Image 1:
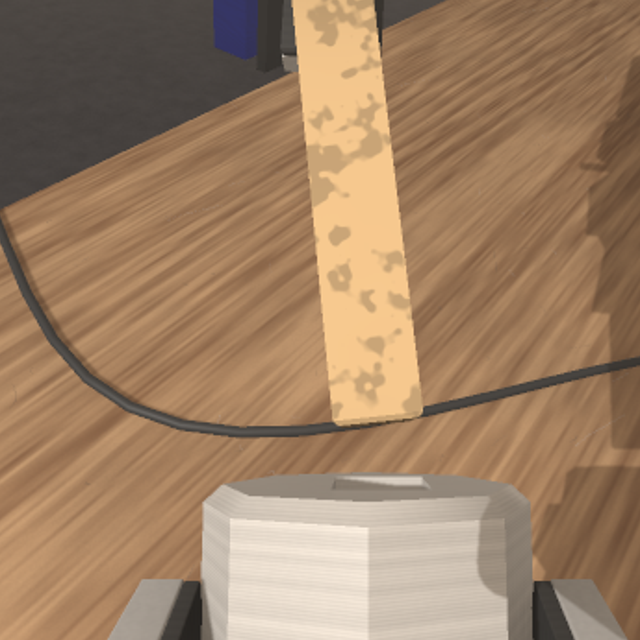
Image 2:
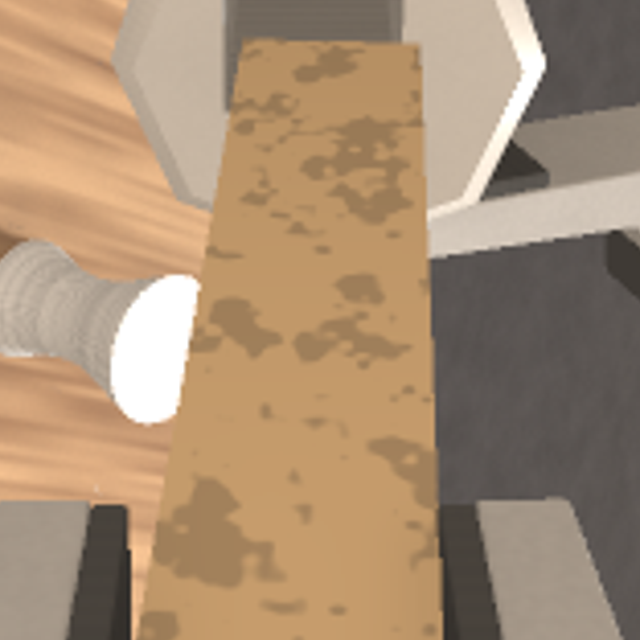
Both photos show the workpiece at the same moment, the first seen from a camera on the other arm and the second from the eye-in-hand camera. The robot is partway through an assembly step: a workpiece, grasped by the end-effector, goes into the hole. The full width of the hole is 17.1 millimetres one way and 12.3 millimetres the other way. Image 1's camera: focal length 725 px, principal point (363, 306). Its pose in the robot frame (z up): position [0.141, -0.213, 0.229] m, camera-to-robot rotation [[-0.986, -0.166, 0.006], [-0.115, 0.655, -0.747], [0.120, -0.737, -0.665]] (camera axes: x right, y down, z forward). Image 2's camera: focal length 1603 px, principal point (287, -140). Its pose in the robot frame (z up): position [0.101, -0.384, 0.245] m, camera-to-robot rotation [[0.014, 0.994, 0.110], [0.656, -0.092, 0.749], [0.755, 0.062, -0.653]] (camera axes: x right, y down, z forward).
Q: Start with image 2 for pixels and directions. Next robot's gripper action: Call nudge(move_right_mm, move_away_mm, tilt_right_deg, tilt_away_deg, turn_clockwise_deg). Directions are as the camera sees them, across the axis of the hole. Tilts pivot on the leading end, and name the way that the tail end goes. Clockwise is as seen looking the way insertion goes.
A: nudge(-1.7, -0.4, 3, -6, 0)
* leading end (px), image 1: (377, 423)
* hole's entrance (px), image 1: (380, 482)
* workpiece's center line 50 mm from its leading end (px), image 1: (339, 75)
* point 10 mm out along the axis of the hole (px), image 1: (379, 406)
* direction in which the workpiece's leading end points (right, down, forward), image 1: [0.10, 0.98, -0.19]
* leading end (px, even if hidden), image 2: (331, 91)
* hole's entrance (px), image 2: (312, 54)
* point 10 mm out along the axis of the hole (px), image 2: (312, 97)
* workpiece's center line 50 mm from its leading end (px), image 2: (304, 501)
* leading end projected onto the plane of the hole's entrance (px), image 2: (330, 57)
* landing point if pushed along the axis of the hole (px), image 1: (377, 484)
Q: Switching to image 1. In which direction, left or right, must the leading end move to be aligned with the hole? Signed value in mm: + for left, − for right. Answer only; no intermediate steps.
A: -0.3
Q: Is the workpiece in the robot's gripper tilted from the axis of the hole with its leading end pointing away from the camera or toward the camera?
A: toward
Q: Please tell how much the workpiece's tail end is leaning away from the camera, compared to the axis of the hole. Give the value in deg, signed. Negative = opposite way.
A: 2
